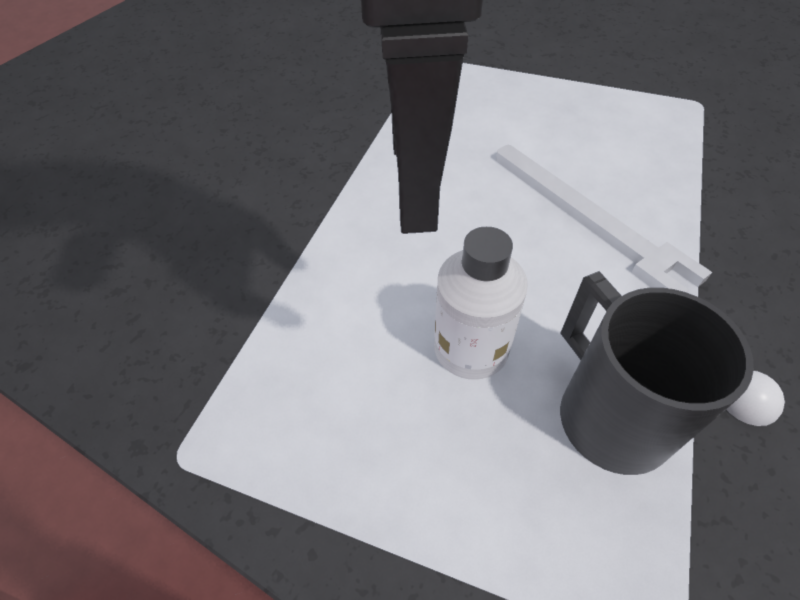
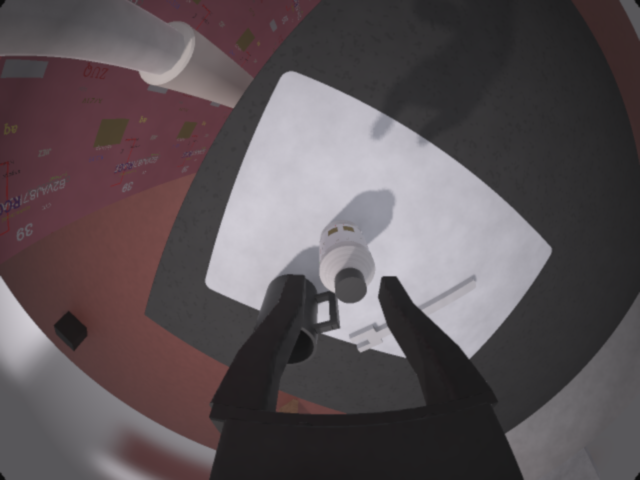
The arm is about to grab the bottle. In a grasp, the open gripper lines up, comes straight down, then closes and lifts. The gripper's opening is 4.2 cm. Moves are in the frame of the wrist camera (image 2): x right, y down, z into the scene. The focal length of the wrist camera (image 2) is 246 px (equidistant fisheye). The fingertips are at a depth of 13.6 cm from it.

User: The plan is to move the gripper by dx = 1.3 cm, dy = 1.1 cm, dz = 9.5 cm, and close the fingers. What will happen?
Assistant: It's held firmly, and lifts cleanly.
